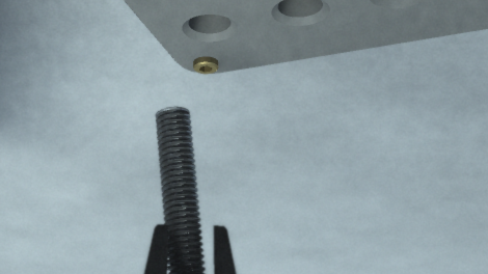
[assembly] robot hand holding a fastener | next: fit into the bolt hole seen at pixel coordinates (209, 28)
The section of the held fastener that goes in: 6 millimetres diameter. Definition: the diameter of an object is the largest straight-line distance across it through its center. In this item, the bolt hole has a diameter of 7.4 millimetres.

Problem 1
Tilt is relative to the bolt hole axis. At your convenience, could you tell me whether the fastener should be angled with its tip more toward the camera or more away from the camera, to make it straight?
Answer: Away
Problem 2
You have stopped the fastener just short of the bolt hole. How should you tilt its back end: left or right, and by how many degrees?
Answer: Left, 5.5°
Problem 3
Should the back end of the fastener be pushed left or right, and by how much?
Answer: Left, 5.5°
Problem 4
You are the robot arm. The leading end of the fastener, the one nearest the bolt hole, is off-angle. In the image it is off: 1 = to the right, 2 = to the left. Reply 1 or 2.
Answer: 2
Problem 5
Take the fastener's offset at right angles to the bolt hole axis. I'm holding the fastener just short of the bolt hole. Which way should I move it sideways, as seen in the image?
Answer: Right.
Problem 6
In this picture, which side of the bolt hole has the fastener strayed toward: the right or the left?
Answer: It has strayed toward the left.
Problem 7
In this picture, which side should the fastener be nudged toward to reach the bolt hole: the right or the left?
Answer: It should be nudged toward the right.
